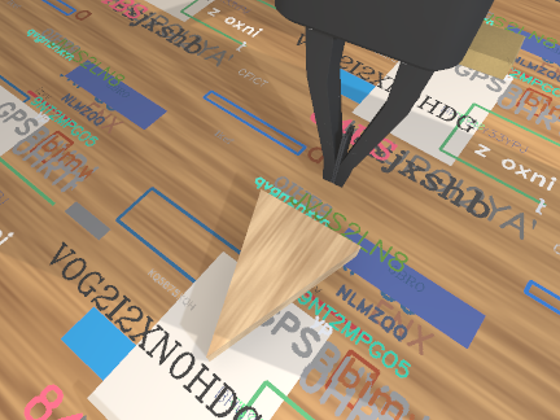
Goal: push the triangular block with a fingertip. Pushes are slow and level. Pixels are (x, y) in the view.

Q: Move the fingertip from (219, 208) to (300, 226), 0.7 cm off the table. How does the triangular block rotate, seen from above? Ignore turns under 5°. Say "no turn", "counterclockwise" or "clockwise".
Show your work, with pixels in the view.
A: In the view, it goes mostly right.
The center of mass is at (278, 263).
The push's line passes above the center of mass.
Pushing right, above the center of mass, turns it clockwise.
Answer: clockwise
